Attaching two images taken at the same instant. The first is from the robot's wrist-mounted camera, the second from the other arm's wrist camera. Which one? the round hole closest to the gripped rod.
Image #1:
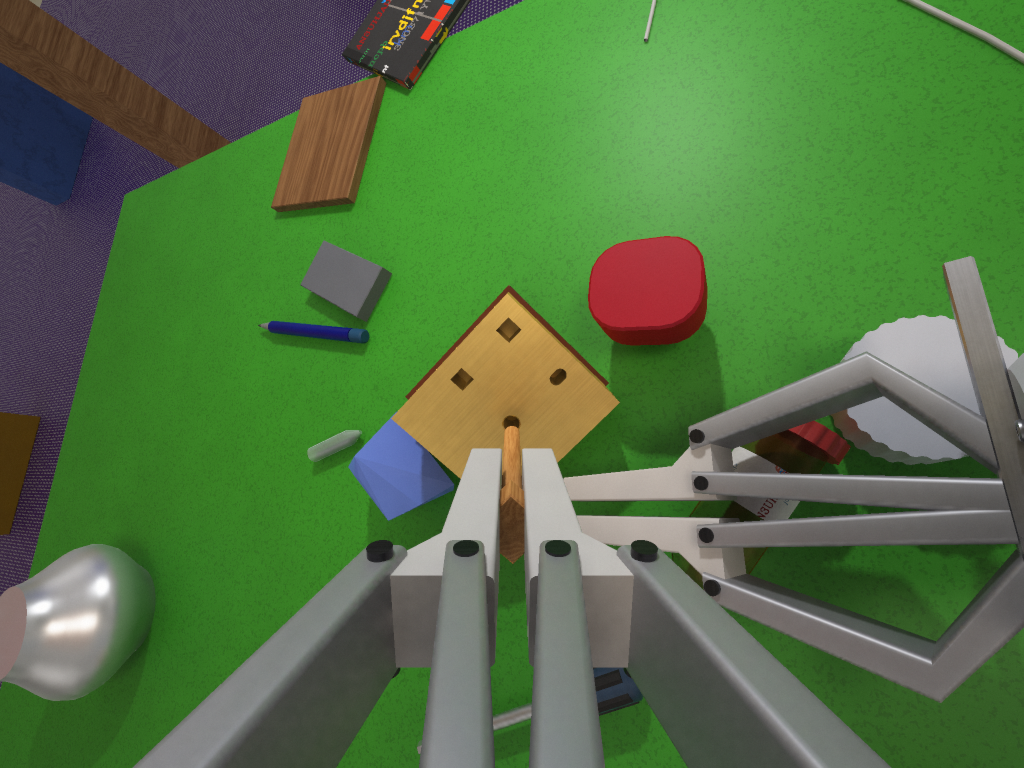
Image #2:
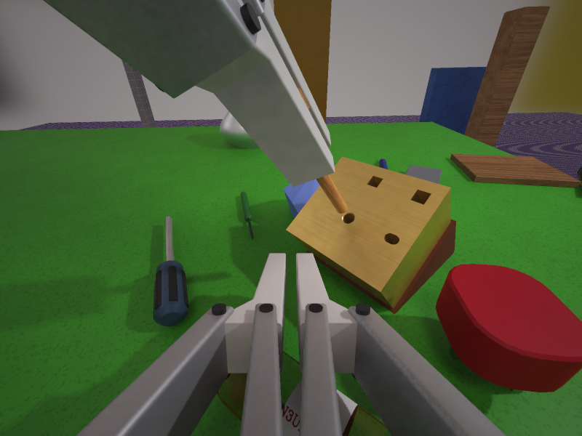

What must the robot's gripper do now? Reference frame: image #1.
It's lined up and straight, so push it straight in.
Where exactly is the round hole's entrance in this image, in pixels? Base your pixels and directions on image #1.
(511, 424)
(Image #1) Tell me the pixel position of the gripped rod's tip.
(511, 433)
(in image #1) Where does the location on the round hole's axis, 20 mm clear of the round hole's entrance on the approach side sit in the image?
(510, 440)
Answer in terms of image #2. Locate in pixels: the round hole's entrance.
(348, 217)
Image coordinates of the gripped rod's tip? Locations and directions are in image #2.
(342, 208)
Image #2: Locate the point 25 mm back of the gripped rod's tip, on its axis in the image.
(325, 182)
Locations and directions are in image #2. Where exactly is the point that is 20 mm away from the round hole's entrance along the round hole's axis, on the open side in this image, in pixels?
(337, 199)
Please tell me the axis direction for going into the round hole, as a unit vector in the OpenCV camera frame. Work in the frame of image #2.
[0.47, 0.48, 0.74]
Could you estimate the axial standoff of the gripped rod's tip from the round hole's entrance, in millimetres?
11.1 mm
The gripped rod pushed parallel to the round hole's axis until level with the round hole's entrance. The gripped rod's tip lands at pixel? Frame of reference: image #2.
(348, 218)
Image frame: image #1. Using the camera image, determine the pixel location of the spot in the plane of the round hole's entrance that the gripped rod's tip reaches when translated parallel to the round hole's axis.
(512, 424)
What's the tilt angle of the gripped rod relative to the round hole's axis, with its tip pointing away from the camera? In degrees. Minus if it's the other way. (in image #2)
0.4
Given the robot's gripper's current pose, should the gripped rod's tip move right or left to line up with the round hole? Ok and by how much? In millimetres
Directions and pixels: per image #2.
Right, 0.3 mm
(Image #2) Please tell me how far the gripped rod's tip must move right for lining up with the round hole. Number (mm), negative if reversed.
0.3
